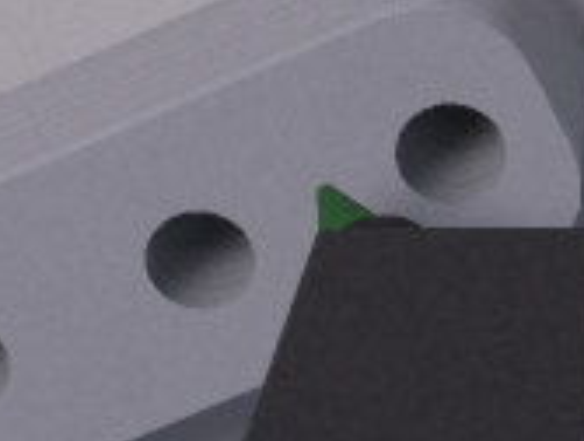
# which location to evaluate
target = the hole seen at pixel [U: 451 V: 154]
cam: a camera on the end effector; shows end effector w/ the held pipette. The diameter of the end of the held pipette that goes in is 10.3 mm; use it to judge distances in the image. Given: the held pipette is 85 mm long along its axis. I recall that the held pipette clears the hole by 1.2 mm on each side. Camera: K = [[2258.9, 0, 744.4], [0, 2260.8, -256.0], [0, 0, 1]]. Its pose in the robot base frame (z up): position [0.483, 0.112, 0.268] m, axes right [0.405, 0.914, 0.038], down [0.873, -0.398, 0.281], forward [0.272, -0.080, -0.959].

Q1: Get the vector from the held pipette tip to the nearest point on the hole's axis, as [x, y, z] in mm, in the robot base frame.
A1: [5.5, 11.6, 0.0]
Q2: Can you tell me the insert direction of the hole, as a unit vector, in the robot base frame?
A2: [0.00, 0.00, -1.00]
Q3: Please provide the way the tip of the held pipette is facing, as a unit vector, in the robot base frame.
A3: [0.03, -0.34, -0.94]
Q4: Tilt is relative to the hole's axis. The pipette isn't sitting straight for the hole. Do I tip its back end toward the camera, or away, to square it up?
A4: Away
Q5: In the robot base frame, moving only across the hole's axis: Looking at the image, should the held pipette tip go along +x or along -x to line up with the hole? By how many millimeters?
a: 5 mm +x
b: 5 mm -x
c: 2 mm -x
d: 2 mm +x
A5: a
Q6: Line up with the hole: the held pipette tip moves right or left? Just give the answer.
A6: right
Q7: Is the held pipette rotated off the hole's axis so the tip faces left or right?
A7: left
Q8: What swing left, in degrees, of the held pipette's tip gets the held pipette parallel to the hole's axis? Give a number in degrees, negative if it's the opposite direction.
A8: -14
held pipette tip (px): (325, 192)
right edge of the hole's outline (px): (505, 166)
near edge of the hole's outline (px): (463, 104)
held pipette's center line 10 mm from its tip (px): (341, 220)
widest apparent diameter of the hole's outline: 111 px
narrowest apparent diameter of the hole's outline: 100 px
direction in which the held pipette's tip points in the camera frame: [-0.34, -0.10, 0.94]
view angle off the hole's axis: 27°
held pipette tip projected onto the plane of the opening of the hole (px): (337, 153)
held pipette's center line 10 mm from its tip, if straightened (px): (312, 237)
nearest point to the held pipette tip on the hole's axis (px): (443, 193)
